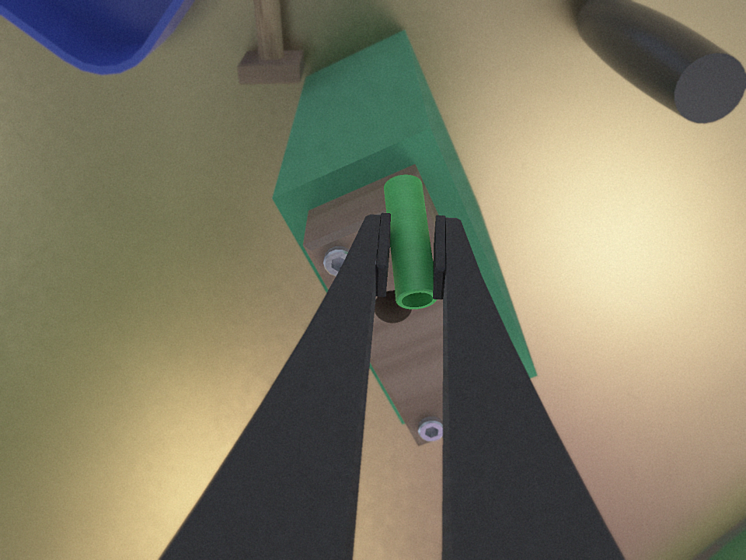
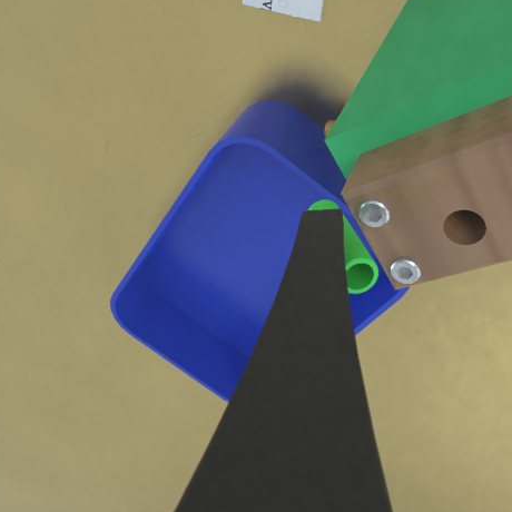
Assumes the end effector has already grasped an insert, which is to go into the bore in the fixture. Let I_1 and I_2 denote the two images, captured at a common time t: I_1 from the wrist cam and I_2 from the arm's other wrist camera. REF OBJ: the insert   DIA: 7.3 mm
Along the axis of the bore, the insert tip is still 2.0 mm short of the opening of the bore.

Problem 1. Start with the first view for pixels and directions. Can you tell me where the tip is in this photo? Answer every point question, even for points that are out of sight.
[403, 186]

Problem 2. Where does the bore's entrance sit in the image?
[393, 306]

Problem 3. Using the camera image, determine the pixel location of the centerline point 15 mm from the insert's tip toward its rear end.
[411, 254]

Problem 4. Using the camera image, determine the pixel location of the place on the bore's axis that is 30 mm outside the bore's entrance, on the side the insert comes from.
[399, 398]

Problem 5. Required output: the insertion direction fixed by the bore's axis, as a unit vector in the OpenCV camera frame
[-0.01, -0.49, 0.87]

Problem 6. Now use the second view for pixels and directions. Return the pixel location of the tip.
[322, 216]

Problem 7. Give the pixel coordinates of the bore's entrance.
[464, 227]

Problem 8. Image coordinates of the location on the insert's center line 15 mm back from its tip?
[343, 251]

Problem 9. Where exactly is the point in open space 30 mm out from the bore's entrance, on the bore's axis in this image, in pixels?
[442, 328]

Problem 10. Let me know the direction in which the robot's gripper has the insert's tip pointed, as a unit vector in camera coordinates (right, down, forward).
[-0.22, -0.52, 0.82]

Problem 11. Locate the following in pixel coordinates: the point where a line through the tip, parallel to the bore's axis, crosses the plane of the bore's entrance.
[325, 210]

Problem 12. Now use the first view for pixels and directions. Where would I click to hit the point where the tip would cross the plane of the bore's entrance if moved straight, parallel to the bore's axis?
[402, 182]

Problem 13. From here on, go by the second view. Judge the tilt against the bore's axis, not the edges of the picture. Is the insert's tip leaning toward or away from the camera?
It's leaning away from the camera.

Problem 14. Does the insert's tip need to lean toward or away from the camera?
It needs to lean toward the camera.

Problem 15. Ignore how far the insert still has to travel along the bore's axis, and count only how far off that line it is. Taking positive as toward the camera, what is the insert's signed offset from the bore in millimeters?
-7.0 mm

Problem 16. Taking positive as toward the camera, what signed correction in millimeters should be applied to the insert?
+7.0 mm

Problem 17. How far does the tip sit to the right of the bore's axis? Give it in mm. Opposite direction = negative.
-27.0

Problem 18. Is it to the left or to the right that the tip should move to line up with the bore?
Right
